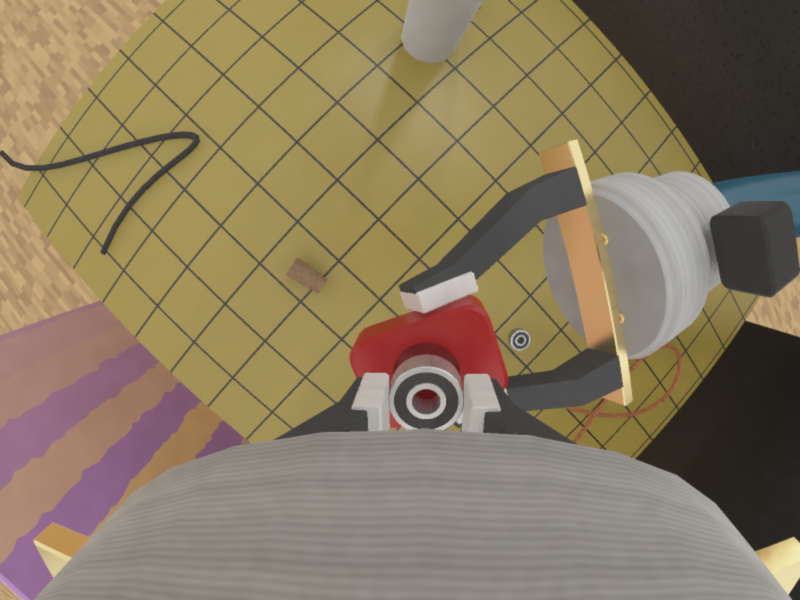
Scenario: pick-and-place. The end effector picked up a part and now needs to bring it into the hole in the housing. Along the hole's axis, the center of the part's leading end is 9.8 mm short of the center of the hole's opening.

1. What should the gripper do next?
It's lined up and straight, so slide it straight in.

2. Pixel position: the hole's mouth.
(426, 374)

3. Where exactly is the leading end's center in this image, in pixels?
(426, 387)

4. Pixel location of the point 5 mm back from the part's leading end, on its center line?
(426, 394)

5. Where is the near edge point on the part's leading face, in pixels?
(426, 354)

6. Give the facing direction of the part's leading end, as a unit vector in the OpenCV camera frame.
[0.06, -0.22, 0.97]

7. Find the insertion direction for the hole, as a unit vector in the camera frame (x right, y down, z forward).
[0.06, -0.23, 0.97]

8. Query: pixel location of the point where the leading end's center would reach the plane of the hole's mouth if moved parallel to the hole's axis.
(426, 374)
